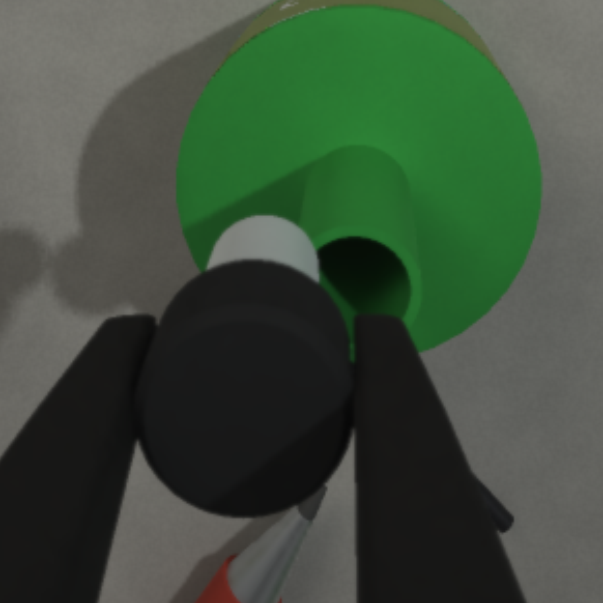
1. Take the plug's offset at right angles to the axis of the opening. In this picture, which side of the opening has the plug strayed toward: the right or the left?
It has strayed toward the left.

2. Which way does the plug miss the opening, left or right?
left

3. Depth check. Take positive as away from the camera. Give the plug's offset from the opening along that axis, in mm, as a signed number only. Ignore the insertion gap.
-4

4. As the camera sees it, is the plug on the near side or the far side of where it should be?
the near side

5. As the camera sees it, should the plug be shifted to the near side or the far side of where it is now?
the far side

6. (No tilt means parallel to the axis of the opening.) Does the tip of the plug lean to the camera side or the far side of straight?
It leans to the far side, by 3.1°.

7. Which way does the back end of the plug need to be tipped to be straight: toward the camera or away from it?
The back end needs to be tipped away from the camera.

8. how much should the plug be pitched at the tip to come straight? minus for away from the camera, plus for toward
+3.1°

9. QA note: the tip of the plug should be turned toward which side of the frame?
Right

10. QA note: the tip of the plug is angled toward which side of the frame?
Left

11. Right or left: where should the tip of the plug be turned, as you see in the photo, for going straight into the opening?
right
